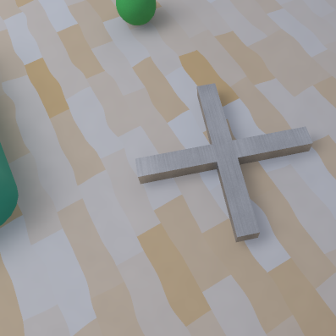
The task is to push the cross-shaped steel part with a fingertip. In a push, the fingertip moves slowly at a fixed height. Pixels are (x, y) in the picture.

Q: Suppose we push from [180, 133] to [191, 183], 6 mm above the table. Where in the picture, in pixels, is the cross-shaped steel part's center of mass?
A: [224, 154]

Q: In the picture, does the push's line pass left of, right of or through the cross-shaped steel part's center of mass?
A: Left of it

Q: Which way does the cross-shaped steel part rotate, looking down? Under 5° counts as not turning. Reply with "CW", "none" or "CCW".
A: CCW
